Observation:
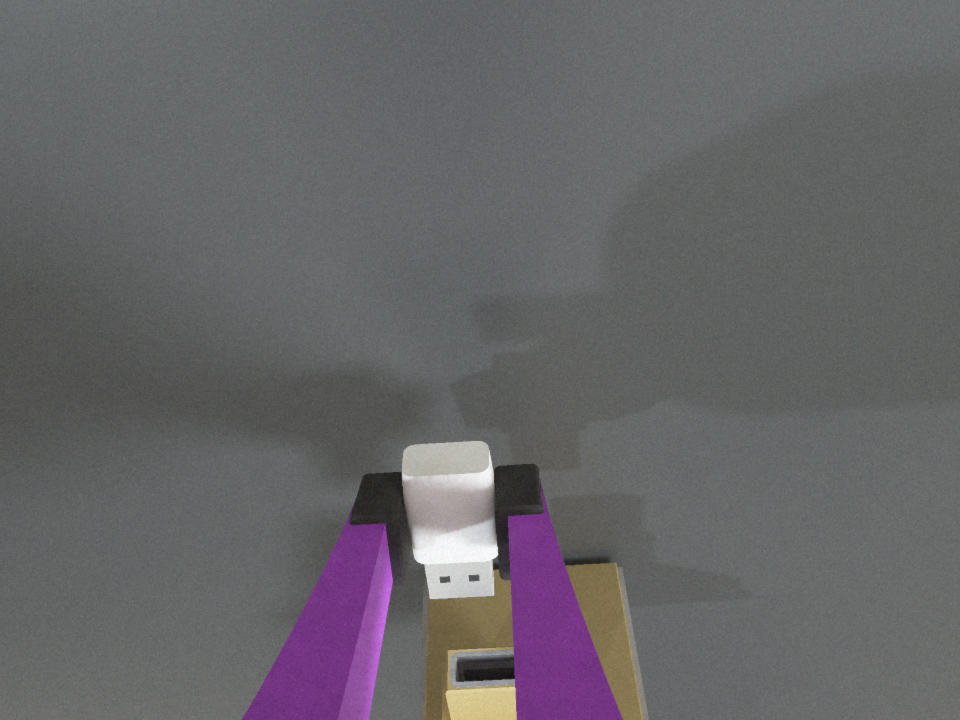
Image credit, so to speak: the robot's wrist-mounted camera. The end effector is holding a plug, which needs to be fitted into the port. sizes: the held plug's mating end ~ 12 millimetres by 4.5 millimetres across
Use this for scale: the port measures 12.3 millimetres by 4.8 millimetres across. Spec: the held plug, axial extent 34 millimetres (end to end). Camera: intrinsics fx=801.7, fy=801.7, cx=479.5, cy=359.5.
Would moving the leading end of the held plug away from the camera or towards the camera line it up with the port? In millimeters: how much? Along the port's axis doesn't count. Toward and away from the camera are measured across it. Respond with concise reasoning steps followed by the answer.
Leading end at [462, 588], port at [489, 667]
Gap along the axis ≈ 7.6 mm
Pushed straight in, it lands at [465, 610]
Its miss has a component of 60.6 px away from the camera
Scale that way ≈ 4.9 px/mm
Offset = 60.6 / 4.9 = 12.4 mm
Final answer: Towards, 12.4 mm
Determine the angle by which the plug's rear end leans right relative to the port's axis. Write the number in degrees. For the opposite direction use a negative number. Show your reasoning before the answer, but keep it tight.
Leading end at [462, 588]
30 mm back along its center line: [447, 474]
If it were straight, that would be at [446, 485]
The difference has a component of 3.0 px right
At about 6.12 px/mm, that's 3.0 / 6.12 = 0.5 mm
Its rear end leans asin(0.5 / 30) = 1° that way, so its leading end points left
Final answer: +1
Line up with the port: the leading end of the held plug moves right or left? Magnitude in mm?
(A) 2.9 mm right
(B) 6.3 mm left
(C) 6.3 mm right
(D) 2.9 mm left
A
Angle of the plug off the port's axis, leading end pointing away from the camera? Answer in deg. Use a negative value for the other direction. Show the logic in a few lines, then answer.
If it were straight, the plug would be seen about 33° from end-on
It's seen about 37° from end-on
Its rear end leans 37 - 33 = 4° away from the camera, so its leading end points towards the camera
Final answer: -4
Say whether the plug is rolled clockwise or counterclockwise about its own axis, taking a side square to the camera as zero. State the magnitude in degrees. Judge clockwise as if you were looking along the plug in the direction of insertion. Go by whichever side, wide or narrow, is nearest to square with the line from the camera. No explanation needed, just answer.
Clockwise, 6°
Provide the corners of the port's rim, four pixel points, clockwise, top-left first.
[455, 657], [522, 653], [523, 678], [455, 682]
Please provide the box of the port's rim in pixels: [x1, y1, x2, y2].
[455, 653, 523, 682]
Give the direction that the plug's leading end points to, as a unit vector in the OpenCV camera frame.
[0.07, 0.80, 0.60]
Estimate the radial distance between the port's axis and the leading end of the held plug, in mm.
12.7 mm
